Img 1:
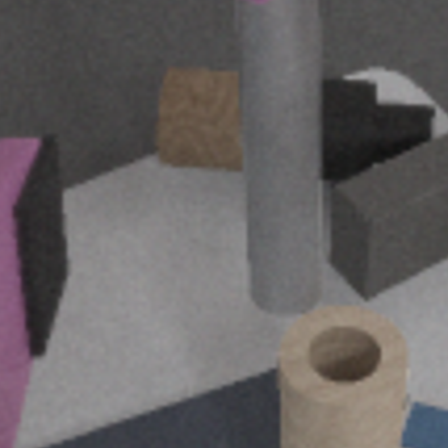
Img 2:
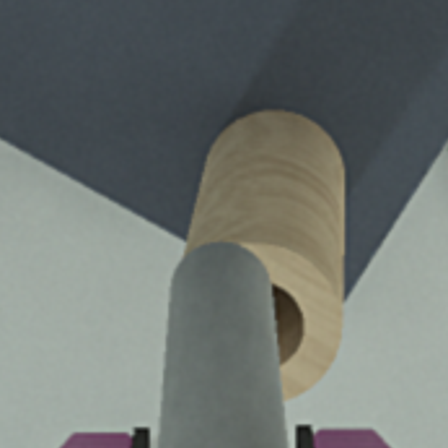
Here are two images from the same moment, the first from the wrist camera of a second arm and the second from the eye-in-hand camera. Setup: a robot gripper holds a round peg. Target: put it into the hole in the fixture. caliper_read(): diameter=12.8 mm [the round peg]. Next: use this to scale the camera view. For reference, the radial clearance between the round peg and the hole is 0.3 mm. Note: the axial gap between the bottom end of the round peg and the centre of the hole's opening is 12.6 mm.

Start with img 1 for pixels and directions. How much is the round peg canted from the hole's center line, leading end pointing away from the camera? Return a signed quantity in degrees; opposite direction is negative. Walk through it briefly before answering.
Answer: Leading end at (286, 295)
50 mm back along its center line: (278, 53)
If it were straight, that would be at (286, 75)
The difference has a component of 22.6 px farther from the camera
At about 4.15 px/mm, that's 22.6 / 4.15 = 5.4 mm
Its back end leans asin(5.4 / 50) = 6° that way, so its leading end points closer to the camera
Final answer: -6
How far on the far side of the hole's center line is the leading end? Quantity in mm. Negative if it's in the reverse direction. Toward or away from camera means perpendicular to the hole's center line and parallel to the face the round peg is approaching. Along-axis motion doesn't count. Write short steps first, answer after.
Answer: Img 1: leading end at (286, 295), hole at (344, 354)
Img 2: leading end at (220, 289), hole at (255, 326)
Let g be the gap along the axis, d the offset away from img 1's camera, and s the offset to the right in img 1
s ≈ -10.5 mm
In img 1 it looks 9.9 mm out along the axis: 0.63 g + 0.78 d + 0.03 s = 9.9
In img 2 it looks -4.0 mm out along the axis: 0.39 g - 0.61 d + 0.69 s = -4.0
Solving: g = 12.7 mm, d = 2.8 mm
Final answer: 2.8
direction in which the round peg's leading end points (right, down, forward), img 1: [0.03, 0.76, 0.64]
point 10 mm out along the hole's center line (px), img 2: (251, 357)
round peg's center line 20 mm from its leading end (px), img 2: (221, 340)
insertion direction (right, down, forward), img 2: [0.08, -0.51, 0.86]
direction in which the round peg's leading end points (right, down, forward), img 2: [0.00, -0.44, 0.90]
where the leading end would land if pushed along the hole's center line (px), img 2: (227, 253)
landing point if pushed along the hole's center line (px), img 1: (286, 340)
